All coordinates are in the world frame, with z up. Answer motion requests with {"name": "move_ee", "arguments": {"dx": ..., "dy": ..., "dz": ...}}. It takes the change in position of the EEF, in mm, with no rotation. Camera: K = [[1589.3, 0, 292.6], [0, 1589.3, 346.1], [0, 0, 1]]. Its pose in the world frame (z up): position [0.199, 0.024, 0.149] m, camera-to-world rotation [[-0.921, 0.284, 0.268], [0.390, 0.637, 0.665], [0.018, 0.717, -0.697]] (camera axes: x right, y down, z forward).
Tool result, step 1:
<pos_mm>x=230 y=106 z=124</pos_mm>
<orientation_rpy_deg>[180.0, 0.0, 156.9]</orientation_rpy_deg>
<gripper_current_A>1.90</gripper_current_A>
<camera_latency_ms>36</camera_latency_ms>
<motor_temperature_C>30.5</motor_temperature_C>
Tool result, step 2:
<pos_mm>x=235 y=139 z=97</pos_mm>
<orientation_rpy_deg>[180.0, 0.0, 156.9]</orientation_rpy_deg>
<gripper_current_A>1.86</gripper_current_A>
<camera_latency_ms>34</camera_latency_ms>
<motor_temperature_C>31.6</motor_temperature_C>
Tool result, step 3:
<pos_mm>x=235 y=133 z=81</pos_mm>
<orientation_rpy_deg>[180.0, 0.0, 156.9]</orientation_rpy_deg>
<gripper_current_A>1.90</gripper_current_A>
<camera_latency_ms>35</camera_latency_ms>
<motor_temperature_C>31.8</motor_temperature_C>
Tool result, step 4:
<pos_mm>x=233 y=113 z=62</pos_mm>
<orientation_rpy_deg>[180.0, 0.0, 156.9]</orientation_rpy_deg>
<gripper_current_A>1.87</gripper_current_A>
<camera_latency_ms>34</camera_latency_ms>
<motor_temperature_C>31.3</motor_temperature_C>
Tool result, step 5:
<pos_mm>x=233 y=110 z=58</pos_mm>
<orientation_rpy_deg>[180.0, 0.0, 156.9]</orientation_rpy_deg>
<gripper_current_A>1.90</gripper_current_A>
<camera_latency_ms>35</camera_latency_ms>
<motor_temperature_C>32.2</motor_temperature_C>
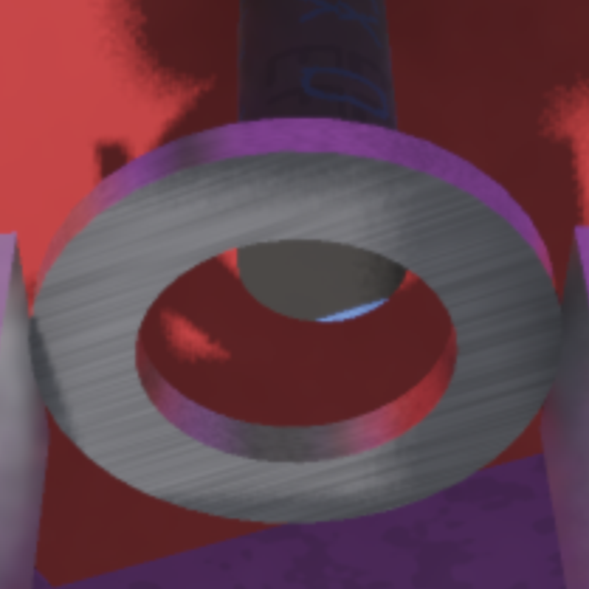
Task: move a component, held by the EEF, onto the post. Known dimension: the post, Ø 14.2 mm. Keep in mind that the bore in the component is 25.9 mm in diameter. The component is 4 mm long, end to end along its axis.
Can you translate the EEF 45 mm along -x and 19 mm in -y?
{"name": "move_ee", "arguments": {"dx": -45, "dy": -19, "dz": 0}}
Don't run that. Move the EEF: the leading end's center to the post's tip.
{"name": "move_ee", "arguments": {"dx": -4, "dy": -3, "dz": -3}}
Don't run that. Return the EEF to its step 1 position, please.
{"name": "move_ee", "arguments": {"dx": -3, "dy": -4, "dz": 66}}
